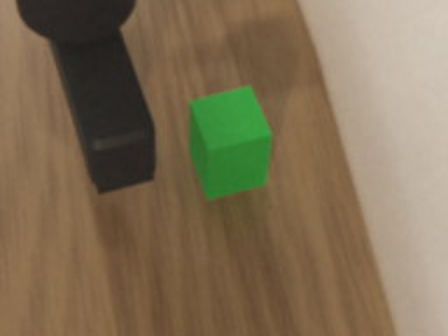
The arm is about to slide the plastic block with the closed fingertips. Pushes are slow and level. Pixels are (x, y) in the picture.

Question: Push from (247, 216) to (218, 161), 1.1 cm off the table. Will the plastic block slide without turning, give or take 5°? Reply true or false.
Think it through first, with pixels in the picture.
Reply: In the picture, it goes mostly up.
The center of mass is at (228, 143). Projected to the push's height, it's at (227, 156).
The push's line passes left of the center of mass.
Pushing up, left of the center of mass, turns it clockwise.
Answer: false
